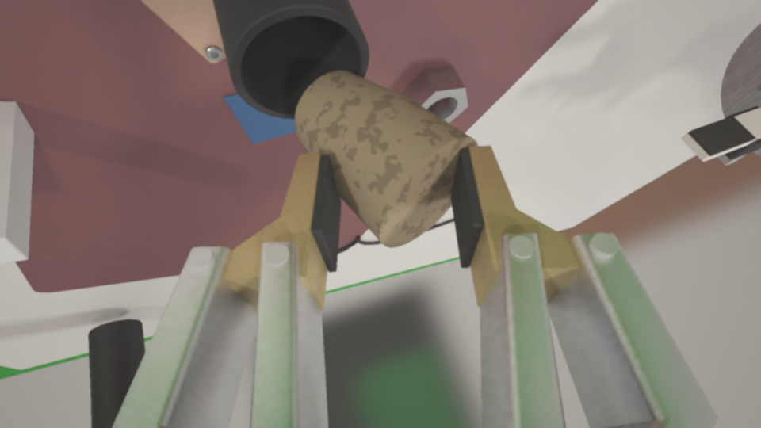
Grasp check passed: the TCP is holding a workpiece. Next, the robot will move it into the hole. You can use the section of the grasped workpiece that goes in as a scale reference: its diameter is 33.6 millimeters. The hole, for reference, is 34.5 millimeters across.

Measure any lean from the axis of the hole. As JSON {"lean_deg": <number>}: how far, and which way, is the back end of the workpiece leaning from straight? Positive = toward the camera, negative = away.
{"lean_deg": 7.5}

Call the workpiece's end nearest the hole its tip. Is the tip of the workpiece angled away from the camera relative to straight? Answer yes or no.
yes

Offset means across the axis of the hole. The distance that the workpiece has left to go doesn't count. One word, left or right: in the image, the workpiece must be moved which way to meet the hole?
left

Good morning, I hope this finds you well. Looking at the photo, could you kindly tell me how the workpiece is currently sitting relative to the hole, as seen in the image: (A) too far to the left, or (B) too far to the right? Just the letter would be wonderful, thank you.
B

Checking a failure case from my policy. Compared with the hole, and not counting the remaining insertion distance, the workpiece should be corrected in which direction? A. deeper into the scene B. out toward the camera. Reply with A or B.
B

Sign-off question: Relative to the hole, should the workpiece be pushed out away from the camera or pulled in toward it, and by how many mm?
In toward the camera, 13.0 mm

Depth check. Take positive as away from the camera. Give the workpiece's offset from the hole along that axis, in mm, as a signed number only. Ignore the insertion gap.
+13.0

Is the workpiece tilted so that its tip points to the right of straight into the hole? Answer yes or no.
no
